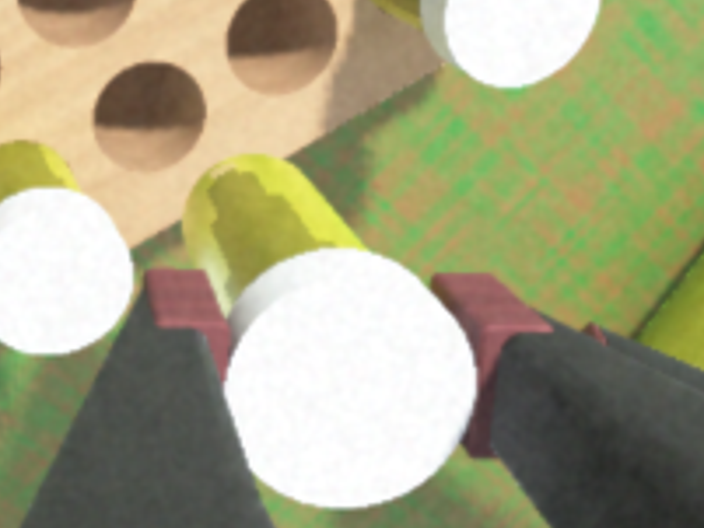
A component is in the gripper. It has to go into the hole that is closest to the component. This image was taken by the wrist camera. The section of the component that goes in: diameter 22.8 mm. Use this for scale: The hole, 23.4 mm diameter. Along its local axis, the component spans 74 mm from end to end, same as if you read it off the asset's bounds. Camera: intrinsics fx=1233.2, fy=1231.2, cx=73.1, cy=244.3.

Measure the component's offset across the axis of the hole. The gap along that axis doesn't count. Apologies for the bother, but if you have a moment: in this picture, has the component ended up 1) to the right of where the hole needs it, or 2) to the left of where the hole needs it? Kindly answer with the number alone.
1
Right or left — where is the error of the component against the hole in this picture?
Right
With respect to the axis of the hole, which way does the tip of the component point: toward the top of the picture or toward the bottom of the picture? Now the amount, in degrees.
Down, 8 degrees
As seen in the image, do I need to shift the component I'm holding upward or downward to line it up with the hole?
upward
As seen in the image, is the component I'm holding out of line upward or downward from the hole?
downward
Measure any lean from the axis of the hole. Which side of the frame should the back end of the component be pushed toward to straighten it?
Right
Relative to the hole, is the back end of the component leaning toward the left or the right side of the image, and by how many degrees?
Toward the left side, 10 degrees
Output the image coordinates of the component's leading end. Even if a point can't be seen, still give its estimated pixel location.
[249, 218]
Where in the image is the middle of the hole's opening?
[149, 117]
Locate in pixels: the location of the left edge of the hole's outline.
[92, 121]
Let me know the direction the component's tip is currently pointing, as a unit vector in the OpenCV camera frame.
[-0.01, -0.28, 0.96]
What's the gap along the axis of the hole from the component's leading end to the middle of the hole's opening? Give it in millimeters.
46.9 mm
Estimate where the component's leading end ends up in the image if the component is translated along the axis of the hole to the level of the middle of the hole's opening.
[177, 130]
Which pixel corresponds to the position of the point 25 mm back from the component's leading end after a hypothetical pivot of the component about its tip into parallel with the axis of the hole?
[302, 282]
